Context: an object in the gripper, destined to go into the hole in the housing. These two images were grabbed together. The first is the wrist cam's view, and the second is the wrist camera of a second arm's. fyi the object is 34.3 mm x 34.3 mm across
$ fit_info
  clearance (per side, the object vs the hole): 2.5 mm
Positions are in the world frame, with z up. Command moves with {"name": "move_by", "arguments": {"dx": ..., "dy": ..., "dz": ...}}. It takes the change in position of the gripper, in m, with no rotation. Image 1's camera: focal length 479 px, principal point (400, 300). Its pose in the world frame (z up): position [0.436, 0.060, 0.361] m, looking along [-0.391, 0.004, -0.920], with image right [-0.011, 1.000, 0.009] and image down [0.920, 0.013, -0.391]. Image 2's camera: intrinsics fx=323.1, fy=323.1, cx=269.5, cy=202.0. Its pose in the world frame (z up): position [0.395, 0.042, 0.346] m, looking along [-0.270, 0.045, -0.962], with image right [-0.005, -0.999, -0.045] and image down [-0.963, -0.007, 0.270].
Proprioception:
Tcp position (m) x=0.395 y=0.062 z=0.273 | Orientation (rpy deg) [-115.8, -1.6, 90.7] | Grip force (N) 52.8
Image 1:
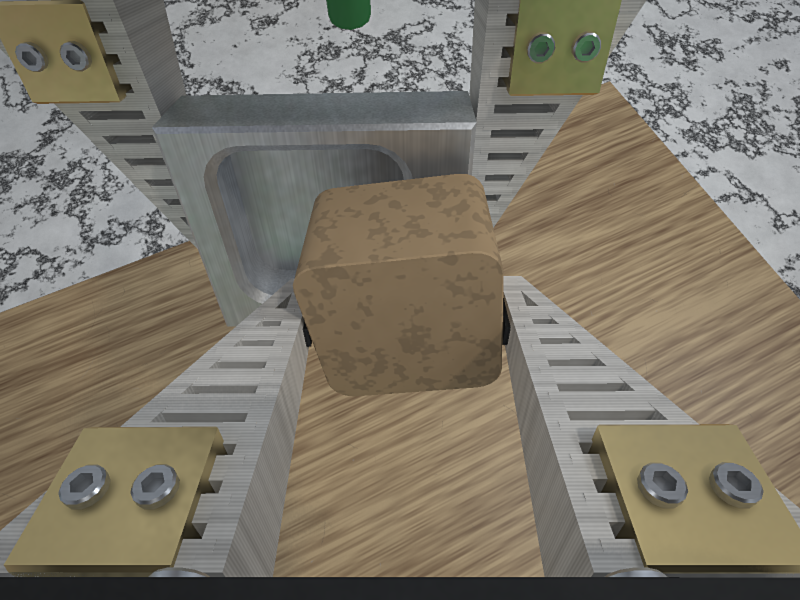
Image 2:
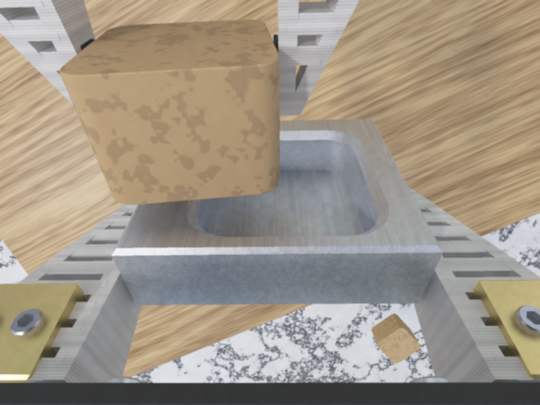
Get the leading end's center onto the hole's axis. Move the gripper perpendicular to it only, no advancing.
{"name": "move_by", "arguments": {"dx": 0.000, "dy": -0.020, "dz": 0.000}}
